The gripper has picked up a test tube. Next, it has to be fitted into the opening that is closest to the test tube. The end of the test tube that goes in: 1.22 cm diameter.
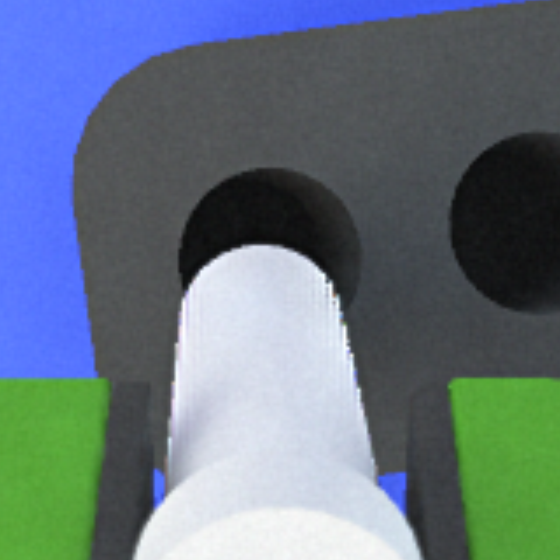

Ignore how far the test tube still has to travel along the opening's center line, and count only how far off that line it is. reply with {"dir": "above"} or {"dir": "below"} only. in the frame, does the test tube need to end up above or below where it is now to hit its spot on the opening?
{"dir": "above"}
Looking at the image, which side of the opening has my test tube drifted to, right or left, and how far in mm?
Left, 1.3 mm
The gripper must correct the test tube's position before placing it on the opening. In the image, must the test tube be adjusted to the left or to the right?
To the right
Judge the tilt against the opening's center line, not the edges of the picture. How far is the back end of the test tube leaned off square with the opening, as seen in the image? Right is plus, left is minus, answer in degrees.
-4°
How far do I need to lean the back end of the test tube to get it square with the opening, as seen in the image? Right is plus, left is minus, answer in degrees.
4°
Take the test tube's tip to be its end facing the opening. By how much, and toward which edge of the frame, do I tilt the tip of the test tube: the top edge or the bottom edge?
11° toward the bottom edge
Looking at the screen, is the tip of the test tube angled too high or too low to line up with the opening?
Too high
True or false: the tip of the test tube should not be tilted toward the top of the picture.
True
